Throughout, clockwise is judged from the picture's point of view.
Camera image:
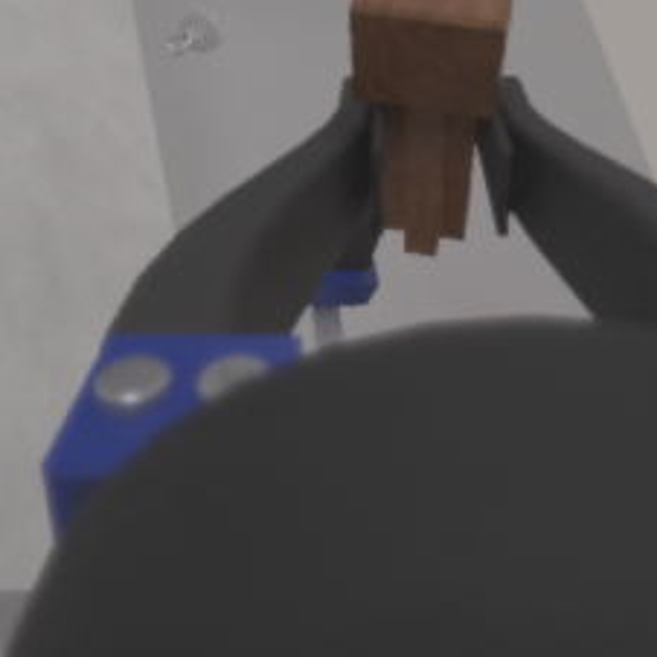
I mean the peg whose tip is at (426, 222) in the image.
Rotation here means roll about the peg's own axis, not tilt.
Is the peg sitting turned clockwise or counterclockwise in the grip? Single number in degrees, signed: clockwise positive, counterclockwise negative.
11
